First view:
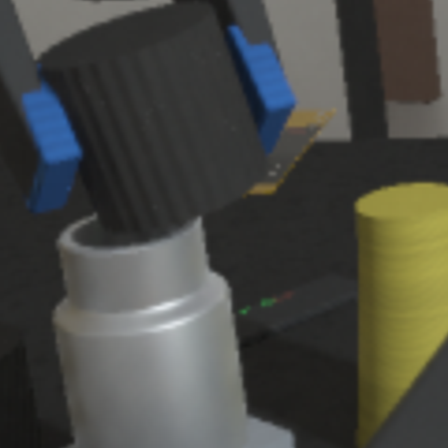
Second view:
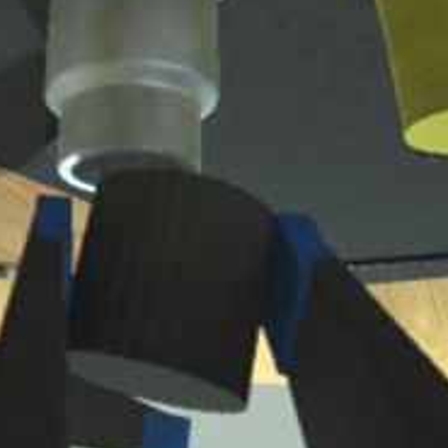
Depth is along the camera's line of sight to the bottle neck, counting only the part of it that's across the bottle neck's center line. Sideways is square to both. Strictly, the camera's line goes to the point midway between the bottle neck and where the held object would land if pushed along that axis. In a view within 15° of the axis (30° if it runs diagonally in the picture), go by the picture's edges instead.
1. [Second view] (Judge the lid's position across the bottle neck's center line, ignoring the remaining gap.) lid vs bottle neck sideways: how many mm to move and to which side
8.9 mm, left
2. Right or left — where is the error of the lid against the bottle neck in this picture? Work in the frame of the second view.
Right
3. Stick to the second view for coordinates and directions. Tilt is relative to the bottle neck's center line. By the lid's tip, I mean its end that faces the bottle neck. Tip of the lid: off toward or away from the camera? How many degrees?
Away, 4°
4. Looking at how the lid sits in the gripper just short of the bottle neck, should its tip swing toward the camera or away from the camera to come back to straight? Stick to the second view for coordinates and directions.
Its tip should swing 4° toward the camera.
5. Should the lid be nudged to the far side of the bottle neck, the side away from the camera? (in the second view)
No
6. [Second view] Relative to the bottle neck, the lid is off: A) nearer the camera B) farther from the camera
B
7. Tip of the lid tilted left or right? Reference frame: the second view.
Right
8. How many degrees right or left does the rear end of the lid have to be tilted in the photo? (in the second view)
10° right.
